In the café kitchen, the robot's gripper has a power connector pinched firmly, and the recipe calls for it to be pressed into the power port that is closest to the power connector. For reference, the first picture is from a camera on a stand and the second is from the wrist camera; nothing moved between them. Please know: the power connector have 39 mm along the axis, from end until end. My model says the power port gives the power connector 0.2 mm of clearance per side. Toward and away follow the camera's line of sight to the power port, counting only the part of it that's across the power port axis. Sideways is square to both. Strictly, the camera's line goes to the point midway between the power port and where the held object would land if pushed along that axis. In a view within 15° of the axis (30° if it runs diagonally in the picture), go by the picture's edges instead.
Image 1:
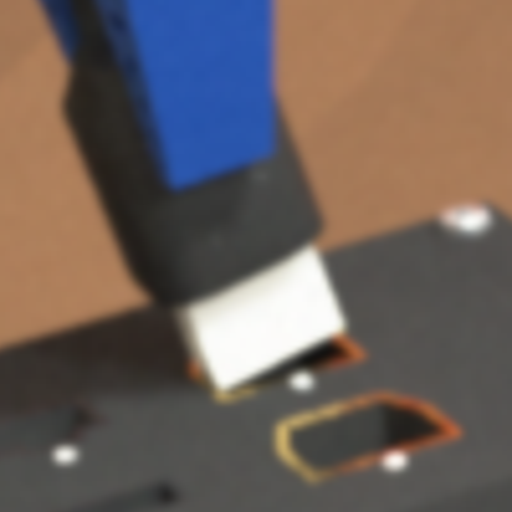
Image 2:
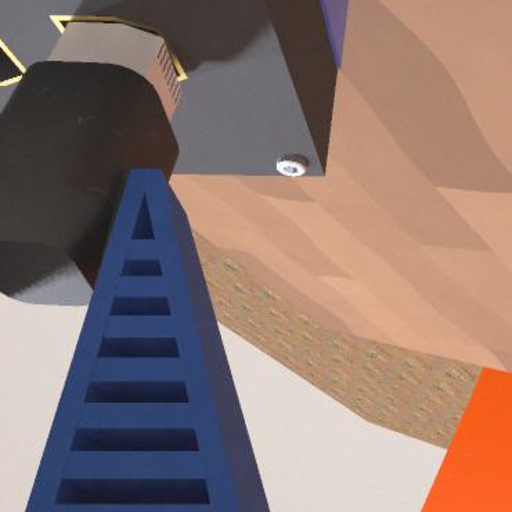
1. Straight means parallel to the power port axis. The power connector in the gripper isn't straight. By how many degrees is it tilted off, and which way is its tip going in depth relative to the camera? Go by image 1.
4°, tip away from the camera
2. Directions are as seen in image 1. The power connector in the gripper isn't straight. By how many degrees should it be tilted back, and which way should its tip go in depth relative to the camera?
4°, tip toward the camera
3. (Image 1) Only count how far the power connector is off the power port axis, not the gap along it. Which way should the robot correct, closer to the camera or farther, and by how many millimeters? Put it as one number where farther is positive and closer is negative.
-1.1 mm
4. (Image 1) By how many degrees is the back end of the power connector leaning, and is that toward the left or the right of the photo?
11°, toward the left.
